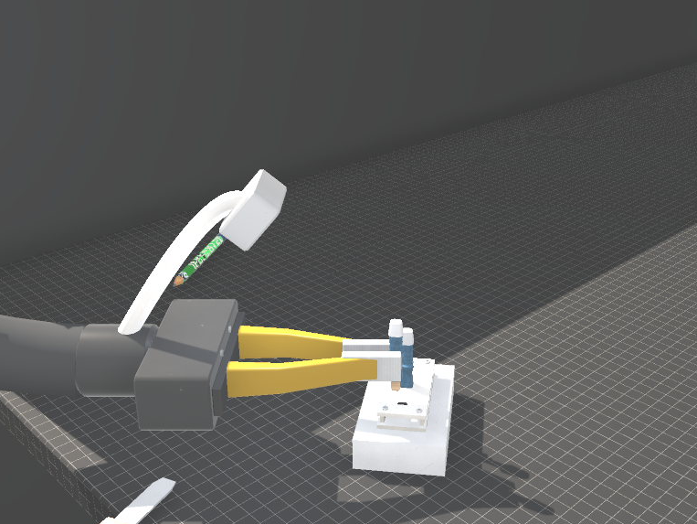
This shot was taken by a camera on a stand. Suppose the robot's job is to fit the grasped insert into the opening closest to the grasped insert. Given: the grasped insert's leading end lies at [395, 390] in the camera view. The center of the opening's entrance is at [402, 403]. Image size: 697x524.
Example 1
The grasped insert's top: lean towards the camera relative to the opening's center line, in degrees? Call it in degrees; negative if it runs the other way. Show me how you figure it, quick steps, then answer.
If it were straight, the grasped insert would be seen about 57° from end-on
It's seen about 57° from end-on
Its top leans 57 - 57 = 0°
Answer: 0
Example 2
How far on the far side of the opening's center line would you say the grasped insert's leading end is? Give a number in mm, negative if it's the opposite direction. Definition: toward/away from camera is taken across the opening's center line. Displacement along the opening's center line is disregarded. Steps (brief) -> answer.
Bottom at [395, 390], opening at [402, 403]
Gap along the axis ≈ 8.7 mm
Pushed straight in, it lands at [395, 400]
Its miss has a component of 2.7 px farther from the camera
Scale that way ≈ 0.77 px/mm
Offset = 2.7 / 0.77 = 3.5 mm
Answer: 3.5
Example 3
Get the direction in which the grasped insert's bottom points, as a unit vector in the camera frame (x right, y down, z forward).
[0.00, 0.93, 0.36]
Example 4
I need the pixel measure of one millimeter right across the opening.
1.4
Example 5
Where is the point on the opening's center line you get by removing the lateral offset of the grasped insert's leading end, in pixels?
[402, 393]
